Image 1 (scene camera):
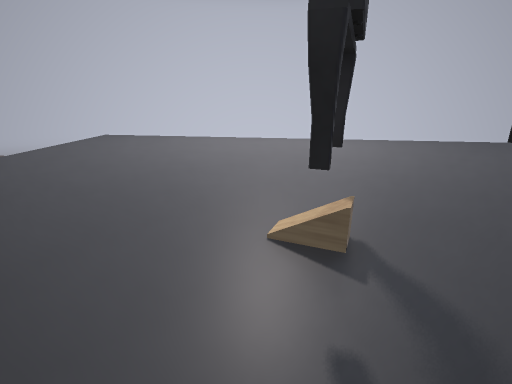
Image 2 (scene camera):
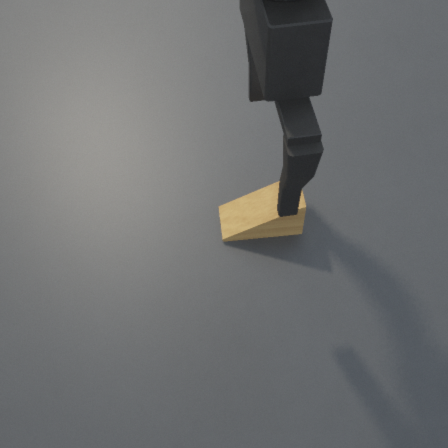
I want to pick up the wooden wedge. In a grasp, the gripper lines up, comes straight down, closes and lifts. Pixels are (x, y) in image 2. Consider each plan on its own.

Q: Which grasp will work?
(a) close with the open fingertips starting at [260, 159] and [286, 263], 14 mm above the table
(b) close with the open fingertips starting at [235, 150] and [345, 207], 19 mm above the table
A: (a)
